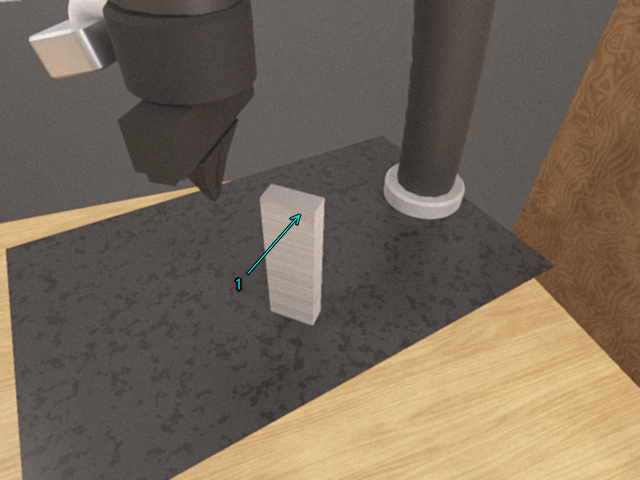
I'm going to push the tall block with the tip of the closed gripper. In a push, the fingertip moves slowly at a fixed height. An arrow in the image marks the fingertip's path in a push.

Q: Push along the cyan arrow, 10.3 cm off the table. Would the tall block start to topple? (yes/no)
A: yes
